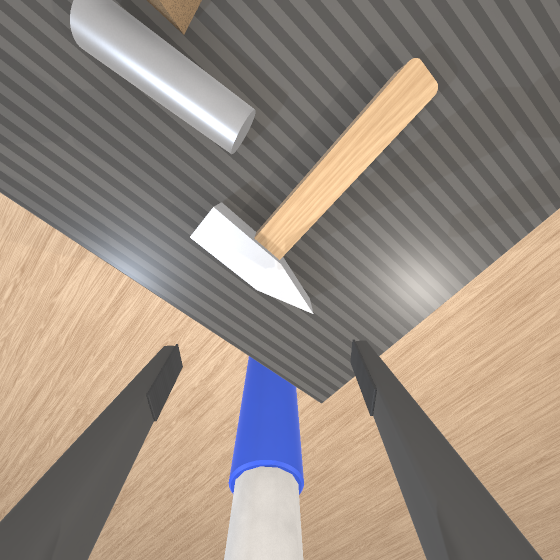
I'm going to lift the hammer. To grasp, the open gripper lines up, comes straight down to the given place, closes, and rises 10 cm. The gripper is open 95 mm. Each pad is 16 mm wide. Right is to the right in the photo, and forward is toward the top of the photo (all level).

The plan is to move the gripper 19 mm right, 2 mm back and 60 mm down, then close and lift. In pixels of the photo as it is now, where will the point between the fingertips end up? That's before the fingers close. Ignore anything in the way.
[294, 305]

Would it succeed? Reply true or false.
false

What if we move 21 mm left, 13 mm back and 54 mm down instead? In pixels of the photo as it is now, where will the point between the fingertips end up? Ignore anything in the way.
[242, 321]

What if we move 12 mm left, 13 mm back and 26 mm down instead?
[250, 344]

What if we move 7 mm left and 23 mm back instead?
[255, 384]

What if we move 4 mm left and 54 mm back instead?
[261, 422]

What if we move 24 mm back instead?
[266, 386]

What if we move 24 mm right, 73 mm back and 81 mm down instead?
[297, 361]

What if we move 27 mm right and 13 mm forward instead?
[316, 332]

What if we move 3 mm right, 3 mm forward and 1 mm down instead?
[270, 347]
